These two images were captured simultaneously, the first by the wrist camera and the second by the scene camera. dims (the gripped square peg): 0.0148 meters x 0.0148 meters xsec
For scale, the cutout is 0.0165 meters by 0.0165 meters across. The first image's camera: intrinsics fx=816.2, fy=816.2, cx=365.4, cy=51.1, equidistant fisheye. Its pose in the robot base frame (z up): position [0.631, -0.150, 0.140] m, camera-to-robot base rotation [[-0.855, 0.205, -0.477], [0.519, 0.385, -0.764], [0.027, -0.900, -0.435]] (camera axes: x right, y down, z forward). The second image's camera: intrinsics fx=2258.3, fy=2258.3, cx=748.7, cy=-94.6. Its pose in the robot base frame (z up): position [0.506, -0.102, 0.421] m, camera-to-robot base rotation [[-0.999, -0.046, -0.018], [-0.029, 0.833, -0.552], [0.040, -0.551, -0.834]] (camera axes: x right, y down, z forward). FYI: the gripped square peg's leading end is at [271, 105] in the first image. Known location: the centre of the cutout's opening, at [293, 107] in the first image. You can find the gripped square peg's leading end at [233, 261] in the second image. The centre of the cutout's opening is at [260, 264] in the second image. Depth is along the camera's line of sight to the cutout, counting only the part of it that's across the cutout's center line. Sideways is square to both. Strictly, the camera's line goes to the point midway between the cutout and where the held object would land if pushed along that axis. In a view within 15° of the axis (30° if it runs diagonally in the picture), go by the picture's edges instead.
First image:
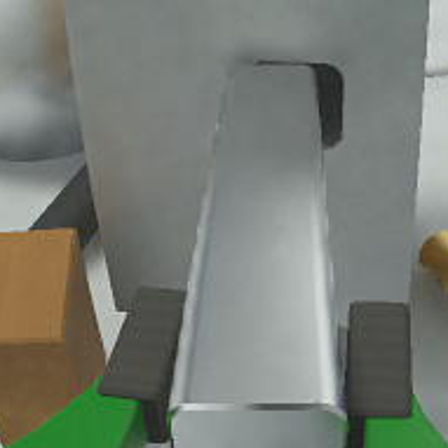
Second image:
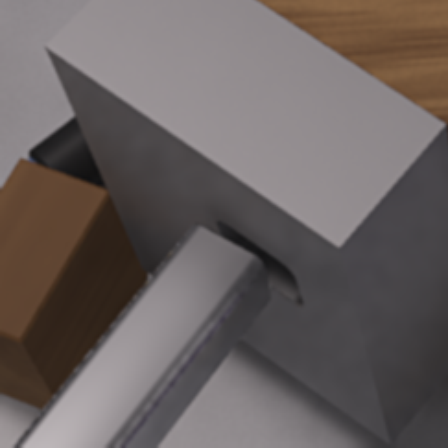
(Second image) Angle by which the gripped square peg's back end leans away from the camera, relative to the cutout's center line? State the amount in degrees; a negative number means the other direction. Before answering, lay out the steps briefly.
If it were straight, the gripped square peg would be seen about 77° from end-on
It's seen about 69° from end-on
Its back end leans 77 - 69 = 8° toward the camera, so its tip points away from the camera
Answer: -8
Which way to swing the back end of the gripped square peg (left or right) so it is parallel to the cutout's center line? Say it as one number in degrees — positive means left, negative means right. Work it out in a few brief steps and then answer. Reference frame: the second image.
Tip at [233, 261]
30 mm back along its center line: [119, 404]
If it were straight, that would be at [107, 402]
The difference has a component of 11.1 px right
At about 6.3 px/mm, that's 11.1 / 6.3 = 1.8 mm
Its back end leans asin(1.8 / 30) = 3° that way, so its tip points left
Answer: 3
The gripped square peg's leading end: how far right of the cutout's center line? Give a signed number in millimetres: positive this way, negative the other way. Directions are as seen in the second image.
-3.8
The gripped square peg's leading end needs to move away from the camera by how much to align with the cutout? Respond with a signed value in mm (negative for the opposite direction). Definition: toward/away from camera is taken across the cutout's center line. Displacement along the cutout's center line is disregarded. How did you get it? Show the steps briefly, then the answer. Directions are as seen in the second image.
The second image: tip at [233, 261], cutout at [260, 264]
The first image: tip at [271, 105], cutout at [293, 107]
Let g be the gap along the axis, d the offset away from the second image's camera, and s the offset to the right in the second image
s ≈ -3.8 mm
In the second image it looks 2.5 mm out along the axis: 0.97 g + 0.24 d = 2.5
In the first image it looks 0.4 mm out along the axis: 0.51 g + 0.84 d + 0.18 s = 0.4
Solving: g = 2.7 mm, d = -0.3 mm
Answer: 0.3
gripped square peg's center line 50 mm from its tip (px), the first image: [264, 286]
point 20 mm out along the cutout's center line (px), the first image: [279, 174]
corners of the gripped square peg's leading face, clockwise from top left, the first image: [225, 63], [316, 63], [316, 145], [228, 145]
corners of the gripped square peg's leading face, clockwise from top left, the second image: [191, 218], [267, 259], [273, 303], [200, 263]
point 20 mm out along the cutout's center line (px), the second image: [178, 357]
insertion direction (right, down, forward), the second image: [0.56, -0.68, 0.47]
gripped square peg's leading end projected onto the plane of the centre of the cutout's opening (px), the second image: [243, 249]
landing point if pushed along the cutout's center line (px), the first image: [273, 97]
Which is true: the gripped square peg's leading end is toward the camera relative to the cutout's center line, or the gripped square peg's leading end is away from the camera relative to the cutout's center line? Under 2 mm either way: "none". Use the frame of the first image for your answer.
none
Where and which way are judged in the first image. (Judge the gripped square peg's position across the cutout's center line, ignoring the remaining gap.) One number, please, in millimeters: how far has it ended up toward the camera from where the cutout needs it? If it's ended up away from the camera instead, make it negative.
+1.0 mm
